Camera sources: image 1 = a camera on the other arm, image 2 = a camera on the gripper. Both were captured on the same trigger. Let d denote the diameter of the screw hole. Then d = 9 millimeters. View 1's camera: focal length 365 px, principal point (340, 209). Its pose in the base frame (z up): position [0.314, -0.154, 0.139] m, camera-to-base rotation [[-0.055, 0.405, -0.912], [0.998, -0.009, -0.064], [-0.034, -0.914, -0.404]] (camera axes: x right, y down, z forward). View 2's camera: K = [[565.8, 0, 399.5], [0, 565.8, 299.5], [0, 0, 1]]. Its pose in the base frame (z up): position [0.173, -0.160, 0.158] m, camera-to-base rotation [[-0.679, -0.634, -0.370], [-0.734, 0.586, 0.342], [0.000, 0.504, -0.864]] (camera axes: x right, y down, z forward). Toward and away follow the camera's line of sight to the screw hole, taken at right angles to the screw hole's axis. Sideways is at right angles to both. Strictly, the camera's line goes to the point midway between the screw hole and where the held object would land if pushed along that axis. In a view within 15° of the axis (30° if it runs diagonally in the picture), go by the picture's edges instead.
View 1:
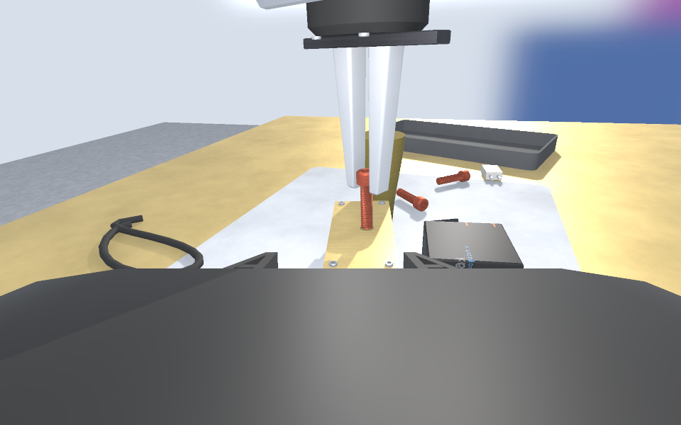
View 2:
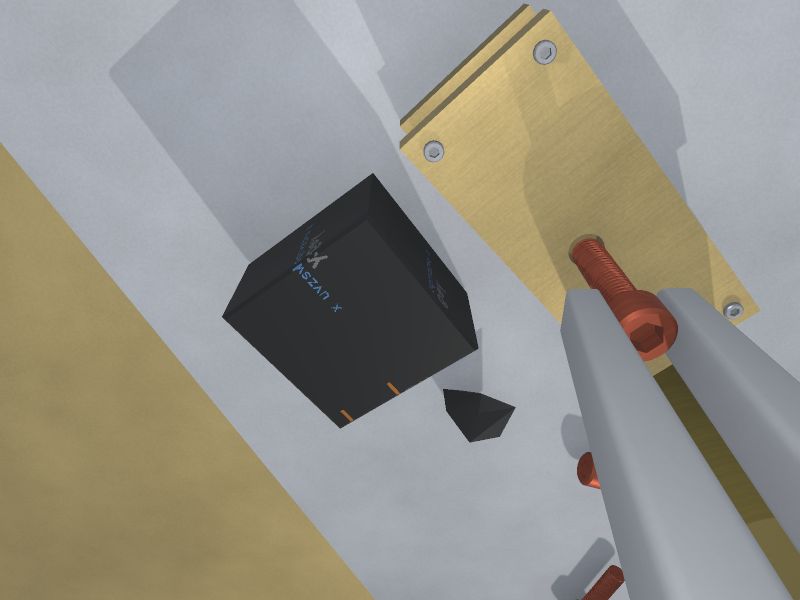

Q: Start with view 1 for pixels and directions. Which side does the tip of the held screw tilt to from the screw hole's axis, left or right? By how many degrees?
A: 1° right
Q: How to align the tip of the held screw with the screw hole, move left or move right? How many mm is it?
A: 0.1 mm left
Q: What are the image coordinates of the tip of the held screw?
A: (367, 226)
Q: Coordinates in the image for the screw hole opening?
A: (366, 227)
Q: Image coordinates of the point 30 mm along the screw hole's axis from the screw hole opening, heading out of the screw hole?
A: (366, 185)
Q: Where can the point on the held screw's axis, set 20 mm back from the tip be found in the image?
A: (366, 199)
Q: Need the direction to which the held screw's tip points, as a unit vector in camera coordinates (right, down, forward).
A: [0.04, 0.91, 0.41]
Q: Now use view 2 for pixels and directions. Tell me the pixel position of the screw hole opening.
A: (586, 250)
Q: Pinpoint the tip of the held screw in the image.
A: (587, 252)
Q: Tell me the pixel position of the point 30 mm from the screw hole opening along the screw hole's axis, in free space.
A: (628, 312)
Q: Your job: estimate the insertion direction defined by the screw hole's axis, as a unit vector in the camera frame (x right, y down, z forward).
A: [0.00, -0.50, 0.86]
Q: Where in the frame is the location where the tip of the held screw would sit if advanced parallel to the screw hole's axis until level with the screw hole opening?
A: (586, 251)
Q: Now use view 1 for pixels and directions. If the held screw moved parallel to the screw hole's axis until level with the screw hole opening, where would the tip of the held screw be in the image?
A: (367, 227)
